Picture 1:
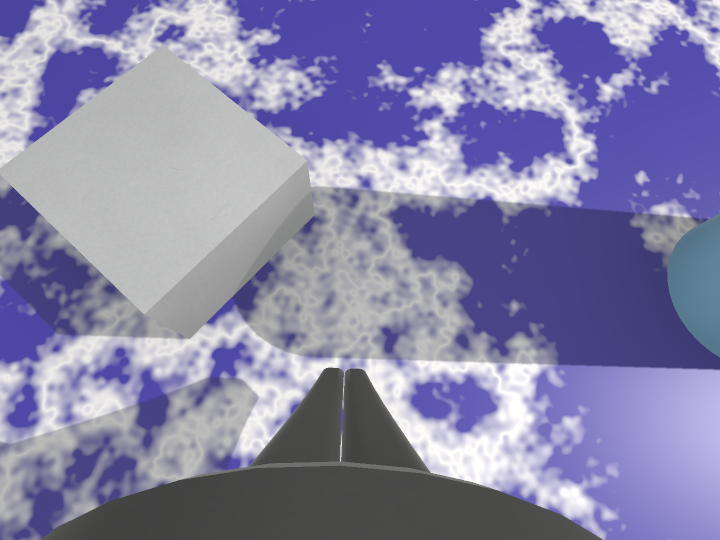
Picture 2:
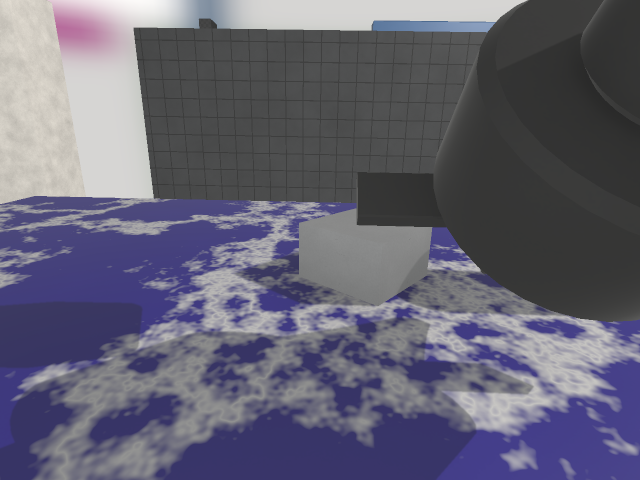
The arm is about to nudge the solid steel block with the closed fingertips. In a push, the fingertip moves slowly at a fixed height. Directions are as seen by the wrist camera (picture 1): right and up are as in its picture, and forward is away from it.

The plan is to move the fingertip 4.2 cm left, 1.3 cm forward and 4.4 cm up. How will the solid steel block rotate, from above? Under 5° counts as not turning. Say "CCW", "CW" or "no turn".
no turn

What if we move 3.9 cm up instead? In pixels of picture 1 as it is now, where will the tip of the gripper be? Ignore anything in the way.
[344, 200]

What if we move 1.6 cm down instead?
[344, 454]

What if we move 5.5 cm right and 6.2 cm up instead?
[592, 98]
